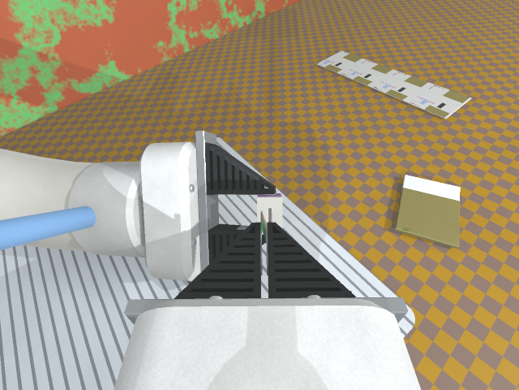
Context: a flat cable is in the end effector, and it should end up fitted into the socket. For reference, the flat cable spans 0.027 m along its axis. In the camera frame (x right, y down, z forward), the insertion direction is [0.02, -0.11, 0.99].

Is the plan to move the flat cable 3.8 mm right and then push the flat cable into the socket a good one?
No. Swing the flat cable's tail end 7 degrees up in the image, pivoting on its leading end. Turn it 18 degrees clockwise, as seen from its tail end. Then make that move, and slide it straight in.
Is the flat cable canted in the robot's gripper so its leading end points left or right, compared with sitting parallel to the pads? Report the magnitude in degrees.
0 degrees
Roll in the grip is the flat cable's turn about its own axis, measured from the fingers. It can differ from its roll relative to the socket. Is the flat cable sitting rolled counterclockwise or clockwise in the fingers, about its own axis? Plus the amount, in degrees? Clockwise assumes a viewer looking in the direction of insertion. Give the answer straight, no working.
Counterclockwise, 18 degrees
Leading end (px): (263, 216)
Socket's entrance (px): (269, 215)
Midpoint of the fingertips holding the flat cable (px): (263, 227)
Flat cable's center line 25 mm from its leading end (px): (263, 232)
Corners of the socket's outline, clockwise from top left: (268, 208), (271, 208), (271, 223), (268, 223)
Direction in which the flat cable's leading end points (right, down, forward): [0.02, -0.22, 0.97]
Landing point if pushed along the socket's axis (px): (263, 215)
